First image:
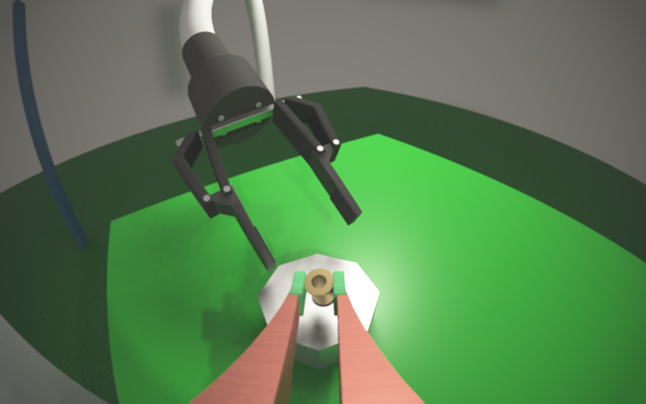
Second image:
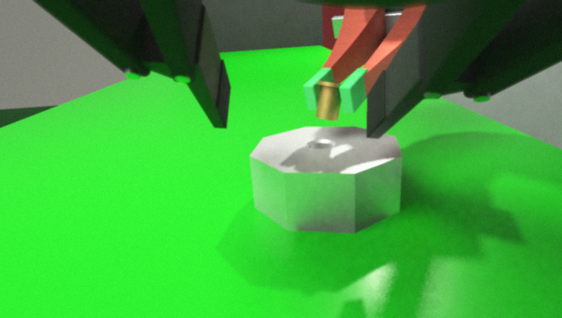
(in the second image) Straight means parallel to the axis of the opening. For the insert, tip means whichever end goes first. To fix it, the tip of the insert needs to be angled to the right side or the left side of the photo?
It needs to be angled to the right side.
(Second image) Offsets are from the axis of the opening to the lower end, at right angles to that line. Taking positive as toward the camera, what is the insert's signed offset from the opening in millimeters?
-7 mm
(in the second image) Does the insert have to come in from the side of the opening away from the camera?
Yes
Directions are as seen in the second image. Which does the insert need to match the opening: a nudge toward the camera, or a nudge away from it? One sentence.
It needs a nudge toward the camera.
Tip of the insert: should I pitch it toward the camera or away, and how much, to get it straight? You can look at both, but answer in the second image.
Away, 9°
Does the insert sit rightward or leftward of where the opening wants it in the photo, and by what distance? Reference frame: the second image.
Rightward, 3 mm
